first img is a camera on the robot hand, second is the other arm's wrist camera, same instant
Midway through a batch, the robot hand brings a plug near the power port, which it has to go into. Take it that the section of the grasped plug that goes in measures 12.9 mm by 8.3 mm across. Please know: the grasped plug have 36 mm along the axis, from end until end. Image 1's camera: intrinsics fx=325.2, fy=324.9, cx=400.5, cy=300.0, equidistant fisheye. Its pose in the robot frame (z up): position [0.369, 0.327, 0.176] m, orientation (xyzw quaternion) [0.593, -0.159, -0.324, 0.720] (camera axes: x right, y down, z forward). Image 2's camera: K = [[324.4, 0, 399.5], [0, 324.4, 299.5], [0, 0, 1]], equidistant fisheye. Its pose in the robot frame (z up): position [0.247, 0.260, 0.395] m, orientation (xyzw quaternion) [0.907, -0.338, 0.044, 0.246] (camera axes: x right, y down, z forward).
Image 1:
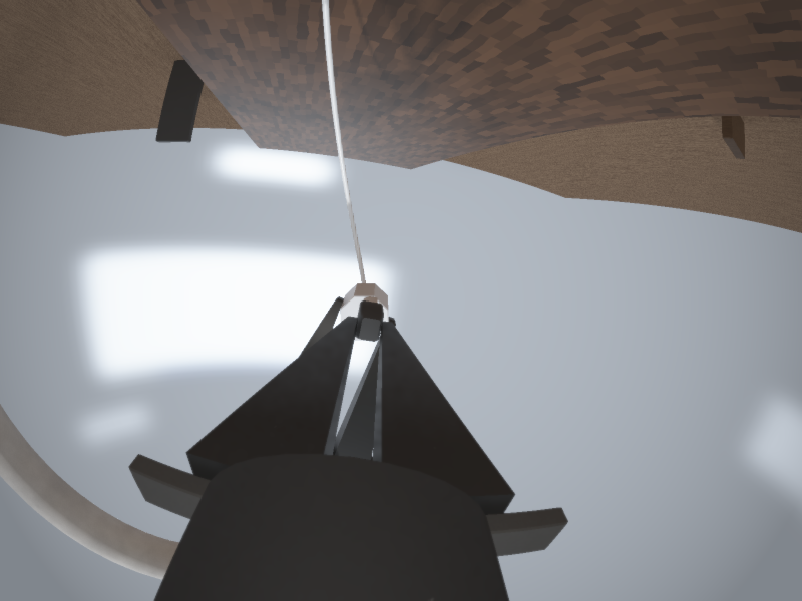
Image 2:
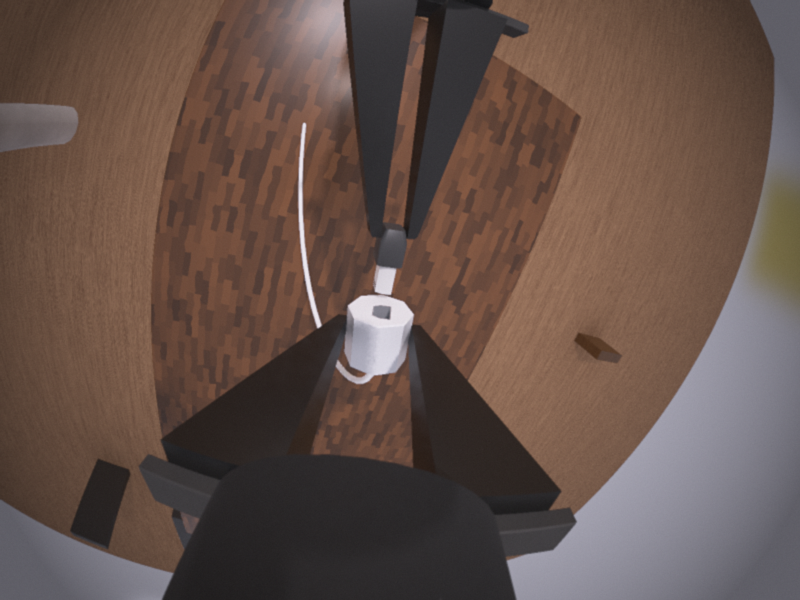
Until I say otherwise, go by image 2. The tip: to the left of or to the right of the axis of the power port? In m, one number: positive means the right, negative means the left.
-0.002

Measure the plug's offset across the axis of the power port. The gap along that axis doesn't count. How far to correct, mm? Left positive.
-2 mm

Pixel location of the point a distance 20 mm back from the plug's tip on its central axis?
x=388, y=255

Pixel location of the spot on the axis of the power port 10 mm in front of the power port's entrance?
x=384, y=294

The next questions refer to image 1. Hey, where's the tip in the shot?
x=368, y=305

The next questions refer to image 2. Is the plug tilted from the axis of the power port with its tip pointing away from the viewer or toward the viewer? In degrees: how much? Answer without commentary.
0 degrees

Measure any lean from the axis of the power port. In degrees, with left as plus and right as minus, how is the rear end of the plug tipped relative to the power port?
-3°

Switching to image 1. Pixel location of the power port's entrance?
x=363, y=322

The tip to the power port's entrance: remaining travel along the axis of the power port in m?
0.006 m

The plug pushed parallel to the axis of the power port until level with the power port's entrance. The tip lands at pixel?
x=369, y=302

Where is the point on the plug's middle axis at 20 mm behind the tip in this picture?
x=369, y=318

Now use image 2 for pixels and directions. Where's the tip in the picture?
x=381, y=288

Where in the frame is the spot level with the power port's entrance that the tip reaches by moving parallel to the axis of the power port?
x=380, y=298

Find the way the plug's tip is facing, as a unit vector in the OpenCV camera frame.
[-0.20, 0.87, 0.45]

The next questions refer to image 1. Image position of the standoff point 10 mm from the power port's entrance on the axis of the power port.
x=362, y=328

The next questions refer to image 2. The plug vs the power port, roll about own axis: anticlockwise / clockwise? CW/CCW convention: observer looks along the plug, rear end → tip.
Anticlockwise

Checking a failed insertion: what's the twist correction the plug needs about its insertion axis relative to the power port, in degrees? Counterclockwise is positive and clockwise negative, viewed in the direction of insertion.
-11°

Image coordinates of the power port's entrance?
x=381, y=311

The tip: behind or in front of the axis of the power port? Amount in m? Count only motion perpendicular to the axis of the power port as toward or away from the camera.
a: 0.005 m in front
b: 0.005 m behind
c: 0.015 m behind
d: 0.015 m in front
c

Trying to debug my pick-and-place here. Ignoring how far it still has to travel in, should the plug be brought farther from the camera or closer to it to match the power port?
Closer
